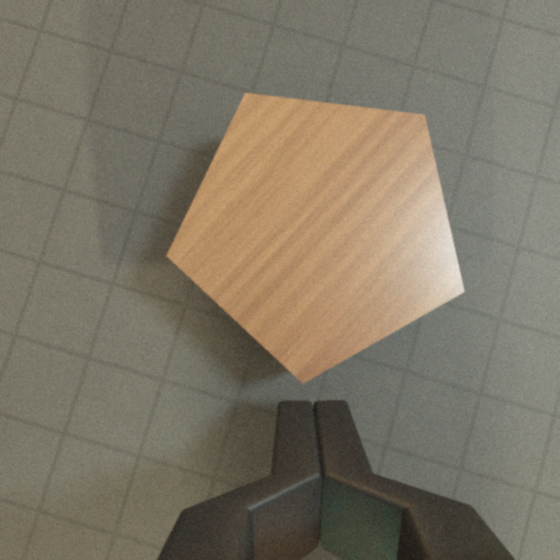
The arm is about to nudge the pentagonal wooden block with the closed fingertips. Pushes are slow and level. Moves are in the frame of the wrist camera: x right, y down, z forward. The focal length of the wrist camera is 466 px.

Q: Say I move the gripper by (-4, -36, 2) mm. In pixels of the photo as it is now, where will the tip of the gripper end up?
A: (296, 301)

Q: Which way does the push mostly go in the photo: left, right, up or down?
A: up

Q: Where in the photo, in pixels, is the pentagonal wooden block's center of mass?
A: (316, 235)

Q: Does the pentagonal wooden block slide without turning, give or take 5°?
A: No
